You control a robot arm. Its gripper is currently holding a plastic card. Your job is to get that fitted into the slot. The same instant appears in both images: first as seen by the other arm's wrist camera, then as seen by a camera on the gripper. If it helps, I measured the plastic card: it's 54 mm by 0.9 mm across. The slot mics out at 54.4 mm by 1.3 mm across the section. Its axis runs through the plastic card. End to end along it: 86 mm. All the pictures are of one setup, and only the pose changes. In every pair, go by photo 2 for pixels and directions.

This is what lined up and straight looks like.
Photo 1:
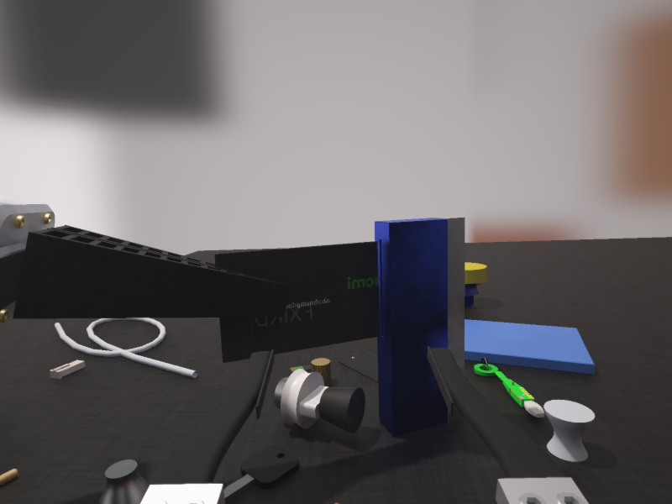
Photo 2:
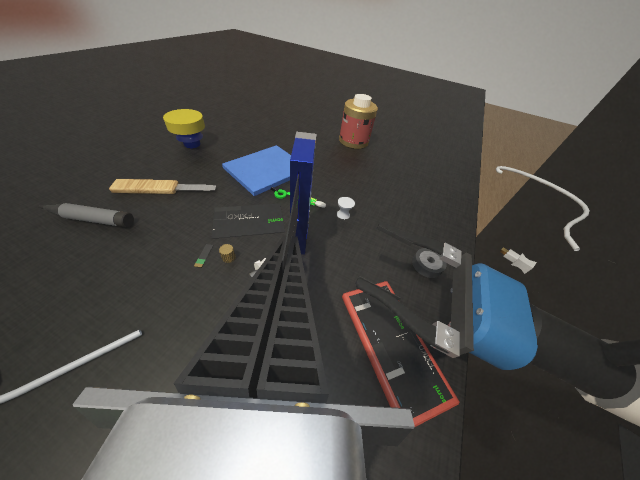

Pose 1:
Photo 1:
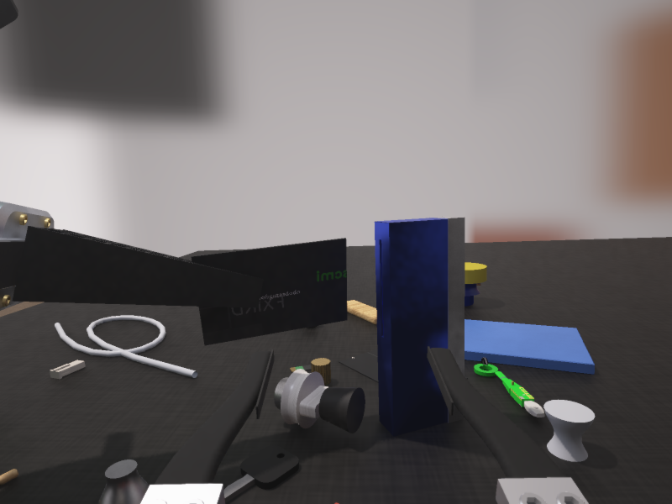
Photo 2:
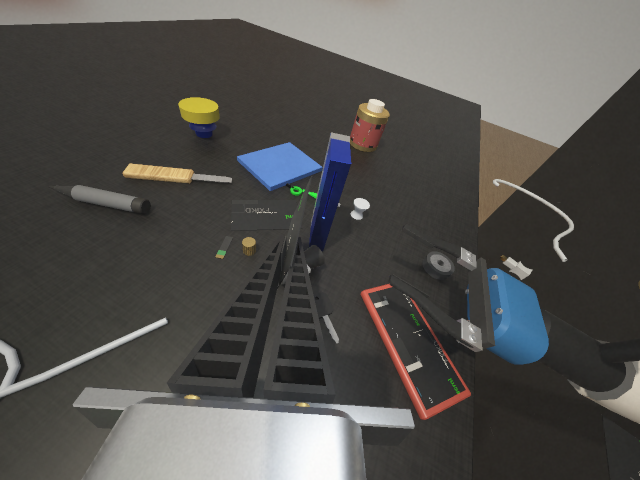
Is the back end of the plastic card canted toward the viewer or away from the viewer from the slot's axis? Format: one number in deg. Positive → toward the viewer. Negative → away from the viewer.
-2
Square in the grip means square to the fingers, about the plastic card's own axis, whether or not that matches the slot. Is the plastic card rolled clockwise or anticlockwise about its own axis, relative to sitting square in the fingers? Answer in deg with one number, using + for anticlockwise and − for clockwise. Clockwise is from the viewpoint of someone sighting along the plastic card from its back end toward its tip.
-17
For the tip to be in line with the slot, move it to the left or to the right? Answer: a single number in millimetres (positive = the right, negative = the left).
25.0
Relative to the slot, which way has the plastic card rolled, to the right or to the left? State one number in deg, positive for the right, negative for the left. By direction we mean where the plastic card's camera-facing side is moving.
12

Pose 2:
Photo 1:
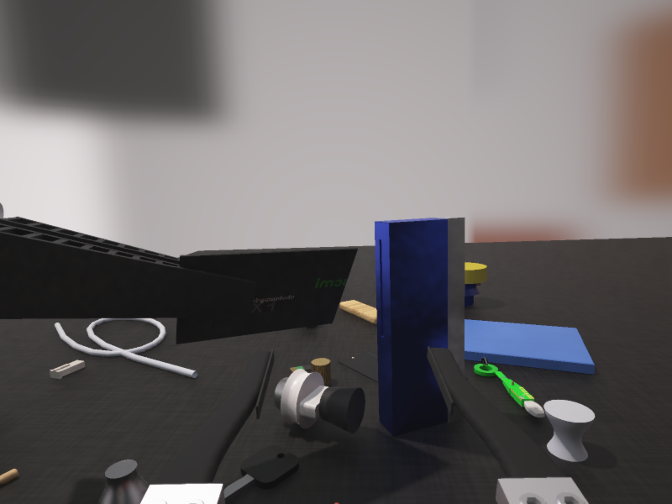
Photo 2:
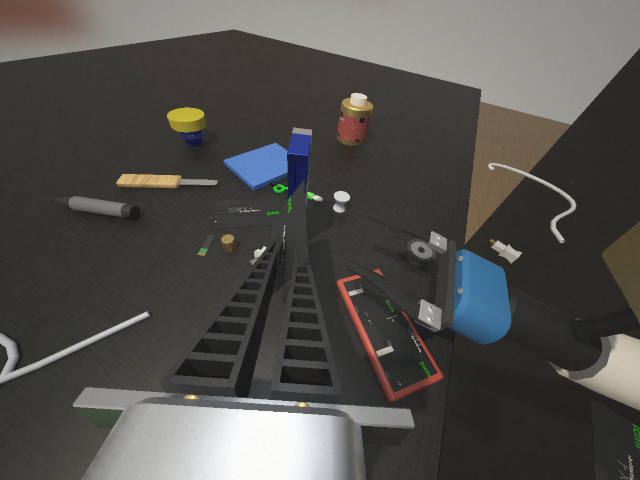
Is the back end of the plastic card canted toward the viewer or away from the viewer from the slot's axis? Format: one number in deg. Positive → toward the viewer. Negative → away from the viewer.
4
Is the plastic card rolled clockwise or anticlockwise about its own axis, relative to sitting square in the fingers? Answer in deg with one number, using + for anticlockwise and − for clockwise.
-30
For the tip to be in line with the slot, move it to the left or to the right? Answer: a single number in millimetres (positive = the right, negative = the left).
4.6
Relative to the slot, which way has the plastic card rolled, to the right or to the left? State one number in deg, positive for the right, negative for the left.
31

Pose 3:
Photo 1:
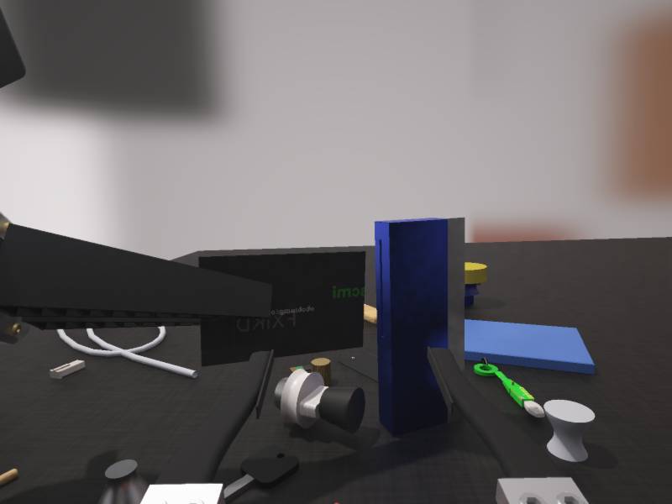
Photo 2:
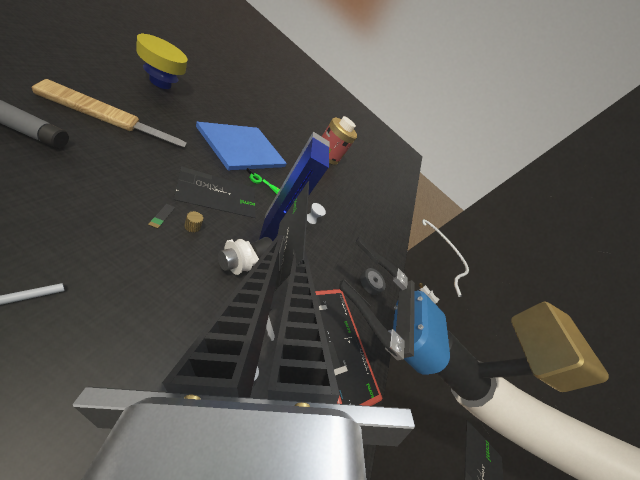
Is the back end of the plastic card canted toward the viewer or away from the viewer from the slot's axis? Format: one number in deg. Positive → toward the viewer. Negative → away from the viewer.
3
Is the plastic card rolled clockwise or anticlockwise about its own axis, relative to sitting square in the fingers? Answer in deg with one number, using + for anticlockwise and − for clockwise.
-27
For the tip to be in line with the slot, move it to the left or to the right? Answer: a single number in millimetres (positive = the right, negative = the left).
2.0
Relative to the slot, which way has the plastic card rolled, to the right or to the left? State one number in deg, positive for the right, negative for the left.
1
